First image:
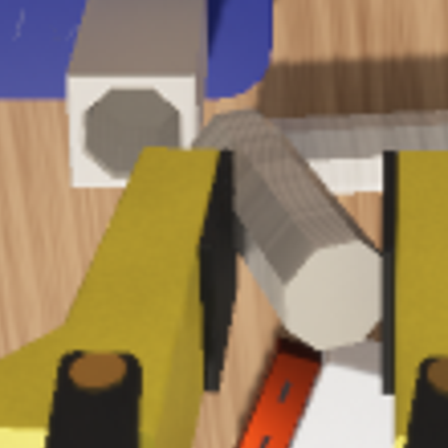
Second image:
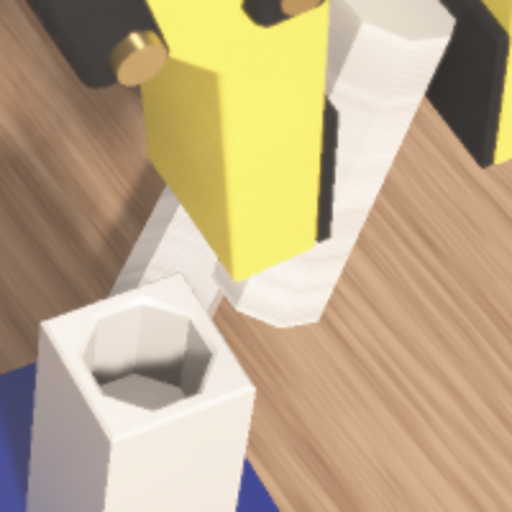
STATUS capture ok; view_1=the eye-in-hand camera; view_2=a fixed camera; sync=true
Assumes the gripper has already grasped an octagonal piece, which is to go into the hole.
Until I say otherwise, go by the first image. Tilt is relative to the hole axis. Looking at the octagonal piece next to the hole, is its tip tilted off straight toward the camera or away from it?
Its tip is tilted off away from the camera.
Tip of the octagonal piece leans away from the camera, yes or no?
Yes
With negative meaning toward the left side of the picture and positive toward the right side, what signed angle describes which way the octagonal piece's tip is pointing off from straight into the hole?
-17°
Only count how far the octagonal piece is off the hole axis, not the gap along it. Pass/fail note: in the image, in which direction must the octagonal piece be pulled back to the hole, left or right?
Left
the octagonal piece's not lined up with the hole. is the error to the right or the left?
to the right
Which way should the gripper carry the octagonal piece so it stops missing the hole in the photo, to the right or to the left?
It should carry it to the left.
